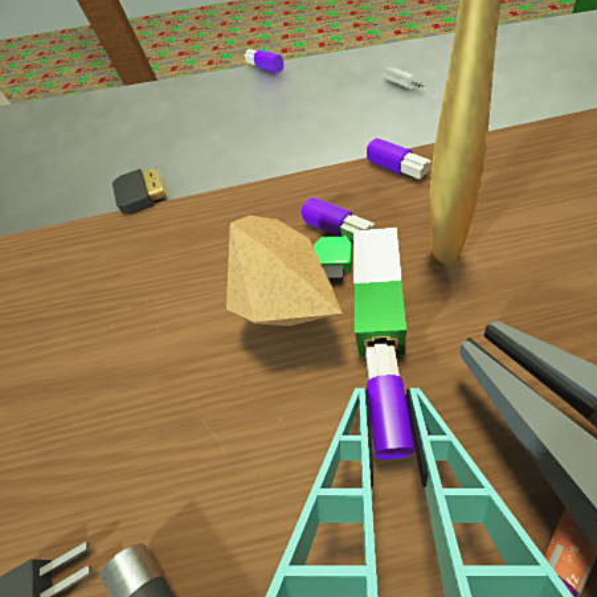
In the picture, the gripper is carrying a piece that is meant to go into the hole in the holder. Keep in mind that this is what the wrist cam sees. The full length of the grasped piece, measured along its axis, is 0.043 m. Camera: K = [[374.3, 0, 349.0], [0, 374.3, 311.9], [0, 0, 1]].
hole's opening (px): (381, 344)
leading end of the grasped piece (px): (379, 350)
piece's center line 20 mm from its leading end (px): (386, 393)
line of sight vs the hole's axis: 59°
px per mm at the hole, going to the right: 2.3
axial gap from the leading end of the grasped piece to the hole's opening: 2.3 mm
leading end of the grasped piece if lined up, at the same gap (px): (381, 349)
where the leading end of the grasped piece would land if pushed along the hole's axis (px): (379, 345)
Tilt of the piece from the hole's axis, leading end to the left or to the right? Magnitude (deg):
left, 5°
